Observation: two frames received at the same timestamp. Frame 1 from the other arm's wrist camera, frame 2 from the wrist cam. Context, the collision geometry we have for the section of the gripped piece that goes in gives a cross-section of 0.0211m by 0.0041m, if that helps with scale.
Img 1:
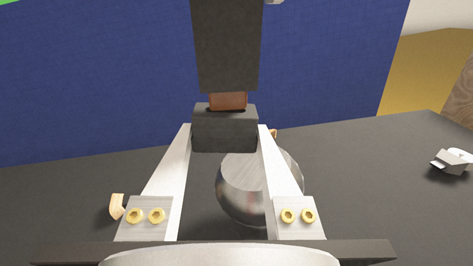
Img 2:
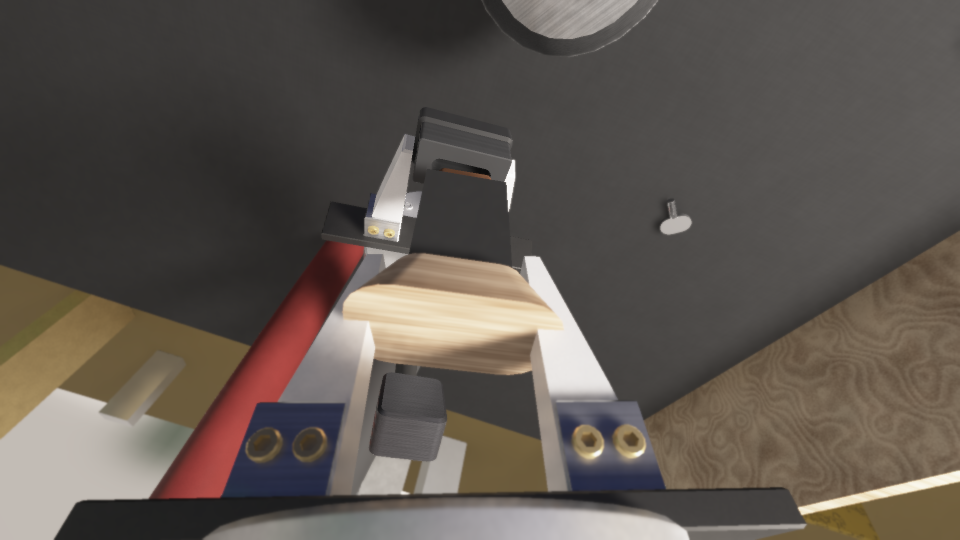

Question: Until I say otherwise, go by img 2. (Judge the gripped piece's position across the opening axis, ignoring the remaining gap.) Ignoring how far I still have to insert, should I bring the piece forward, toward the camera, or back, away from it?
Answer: I should bring it forward.
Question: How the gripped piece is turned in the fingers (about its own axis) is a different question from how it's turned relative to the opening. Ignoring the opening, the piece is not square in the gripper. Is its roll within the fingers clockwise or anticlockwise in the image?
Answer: Clockwise
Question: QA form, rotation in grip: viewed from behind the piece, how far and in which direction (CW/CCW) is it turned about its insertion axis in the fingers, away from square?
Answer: 7.2° CW
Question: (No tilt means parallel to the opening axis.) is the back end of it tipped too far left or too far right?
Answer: left
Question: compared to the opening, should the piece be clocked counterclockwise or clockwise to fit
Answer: clockwise
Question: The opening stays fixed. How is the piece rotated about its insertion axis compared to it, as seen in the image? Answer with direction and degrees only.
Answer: counterclockwise 5.3 degrees
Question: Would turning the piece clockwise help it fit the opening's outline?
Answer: Yes.
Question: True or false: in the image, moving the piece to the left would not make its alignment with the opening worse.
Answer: True
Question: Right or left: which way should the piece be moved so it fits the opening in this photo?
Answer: left
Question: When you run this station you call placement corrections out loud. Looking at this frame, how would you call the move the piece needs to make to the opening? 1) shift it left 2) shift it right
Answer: 1
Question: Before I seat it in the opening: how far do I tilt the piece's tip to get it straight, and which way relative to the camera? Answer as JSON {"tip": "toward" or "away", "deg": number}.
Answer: {"tip": "toward", "deg": 1.6}
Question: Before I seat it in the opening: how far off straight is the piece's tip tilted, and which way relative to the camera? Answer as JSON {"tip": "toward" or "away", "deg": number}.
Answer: {"tip": "away", "deg": 1.6}
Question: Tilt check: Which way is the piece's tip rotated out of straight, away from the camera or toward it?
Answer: The tip is rotated 1.6° away from the camera.
